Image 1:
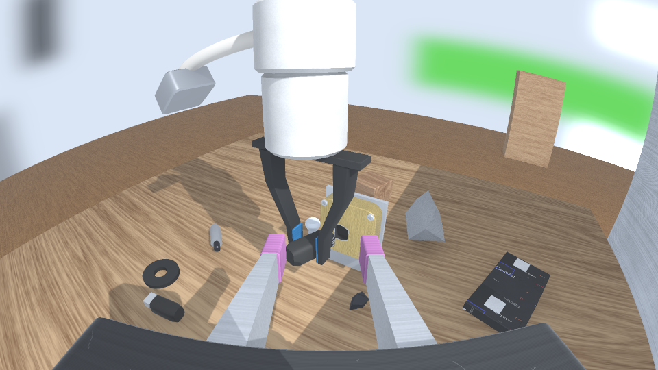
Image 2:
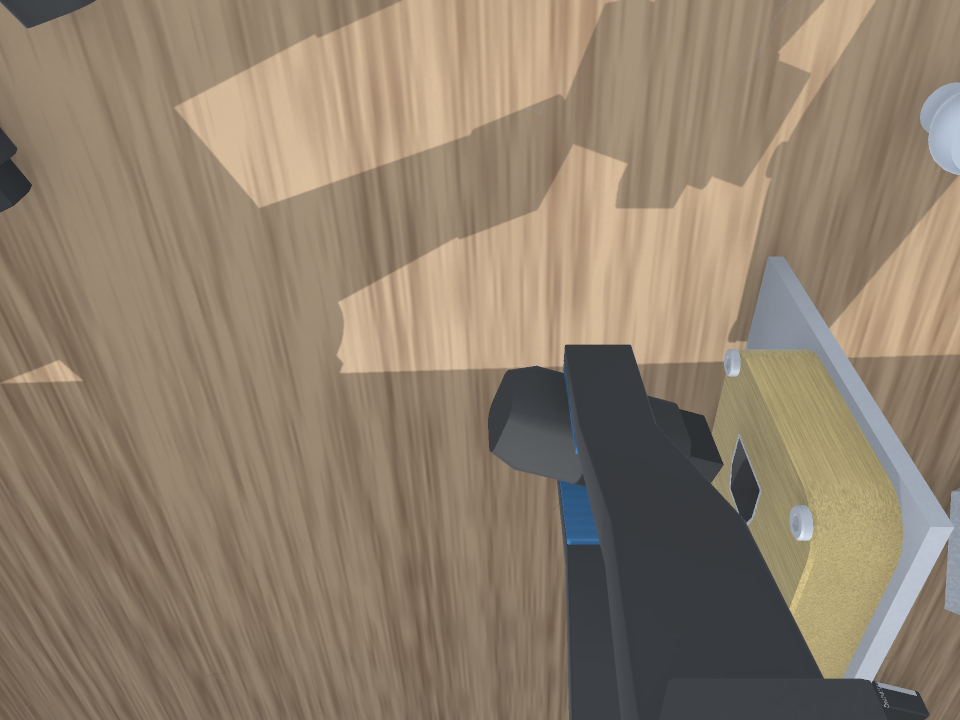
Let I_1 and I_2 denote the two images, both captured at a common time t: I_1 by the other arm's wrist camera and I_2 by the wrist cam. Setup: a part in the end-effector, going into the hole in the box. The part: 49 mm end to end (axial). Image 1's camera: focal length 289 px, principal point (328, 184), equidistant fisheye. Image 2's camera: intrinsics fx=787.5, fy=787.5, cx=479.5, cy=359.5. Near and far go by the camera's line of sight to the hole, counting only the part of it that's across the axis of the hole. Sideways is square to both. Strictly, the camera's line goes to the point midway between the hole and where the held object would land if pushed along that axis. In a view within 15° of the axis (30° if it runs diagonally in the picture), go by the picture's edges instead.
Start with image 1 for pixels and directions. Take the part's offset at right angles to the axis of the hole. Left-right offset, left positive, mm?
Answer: 4 mm
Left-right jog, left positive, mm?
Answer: -4 mm
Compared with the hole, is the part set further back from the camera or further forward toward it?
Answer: Further back
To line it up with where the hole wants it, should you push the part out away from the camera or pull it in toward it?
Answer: Pull in
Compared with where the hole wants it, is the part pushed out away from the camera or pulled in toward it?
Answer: Pushed out
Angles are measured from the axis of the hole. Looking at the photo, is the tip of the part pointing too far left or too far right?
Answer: It's pointing too far right.
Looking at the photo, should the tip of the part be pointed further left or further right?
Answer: It should be pointed further left.
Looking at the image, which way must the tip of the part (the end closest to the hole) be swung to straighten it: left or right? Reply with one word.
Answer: left
